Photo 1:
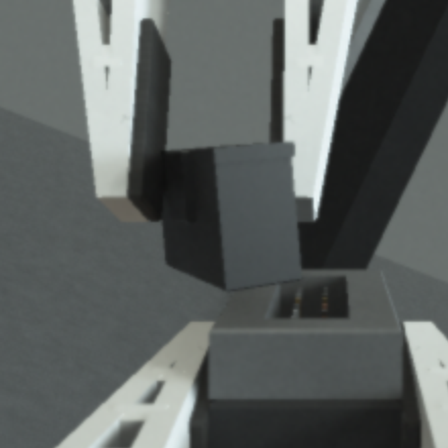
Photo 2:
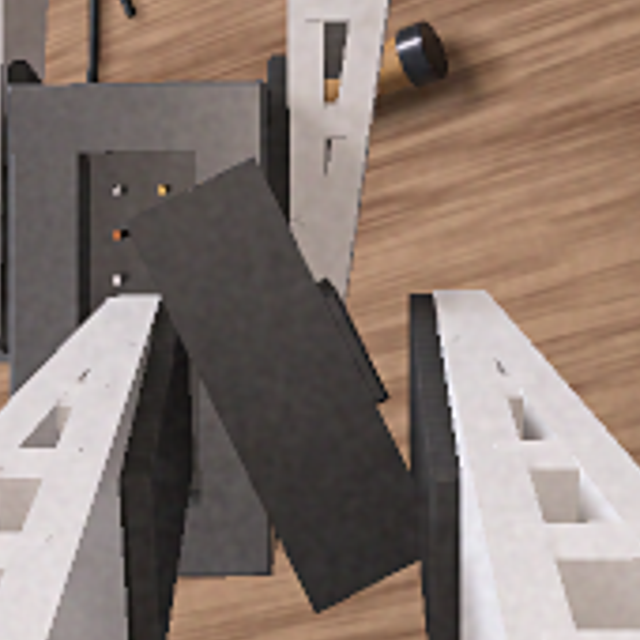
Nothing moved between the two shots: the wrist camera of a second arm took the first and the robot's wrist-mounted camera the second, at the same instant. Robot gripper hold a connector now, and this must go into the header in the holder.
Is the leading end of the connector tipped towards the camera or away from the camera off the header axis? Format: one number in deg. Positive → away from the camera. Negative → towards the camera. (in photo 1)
-0.5

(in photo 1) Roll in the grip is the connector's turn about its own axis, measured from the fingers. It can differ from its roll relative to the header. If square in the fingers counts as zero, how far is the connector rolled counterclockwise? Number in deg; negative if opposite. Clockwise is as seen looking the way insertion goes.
+25.2

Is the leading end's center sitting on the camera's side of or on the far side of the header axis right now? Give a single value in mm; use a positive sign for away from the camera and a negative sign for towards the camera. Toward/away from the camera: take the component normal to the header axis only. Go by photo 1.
+3.0

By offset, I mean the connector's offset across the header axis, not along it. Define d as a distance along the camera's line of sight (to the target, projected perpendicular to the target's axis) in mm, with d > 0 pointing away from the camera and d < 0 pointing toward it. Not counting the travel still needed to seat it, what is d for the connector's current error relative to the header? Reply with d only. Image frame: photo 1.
3.0

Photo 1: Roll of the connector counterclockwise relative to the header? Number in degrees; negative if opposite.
+25.2

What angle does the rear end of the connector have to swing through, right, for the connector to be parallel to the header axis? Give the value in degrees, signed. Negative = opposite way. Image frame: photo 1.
+4.5

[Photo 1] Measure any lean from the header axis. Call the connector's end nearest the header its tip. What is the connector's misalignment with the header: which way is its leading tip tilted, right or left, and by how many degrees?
Right, 4.5 degrees

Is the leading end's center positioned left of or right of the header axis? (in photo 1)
left

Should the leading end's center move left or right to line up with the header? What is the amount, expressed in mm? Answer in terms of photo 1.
right, 12.5 mm
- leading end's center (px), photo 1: [227, 272]
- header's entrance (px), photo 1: [310, 294]
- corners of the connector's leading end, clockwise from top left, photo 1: [165, 266], [228, 257], [302, 280], [226, 292]
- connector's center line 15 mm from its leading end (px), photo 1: [219, 174]
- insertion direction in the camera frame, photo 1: [0.00, 1.00, 0.04]
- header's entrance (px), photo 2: [138, 328]
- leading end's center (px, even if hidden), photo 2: [274, 352]
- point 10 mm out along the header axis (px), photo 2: [123, 341]
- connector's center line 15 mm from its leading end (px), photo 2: [282, 376]
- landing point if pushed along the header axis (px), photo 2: [276, 348]
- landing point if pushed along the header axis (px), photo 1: [227, 291]
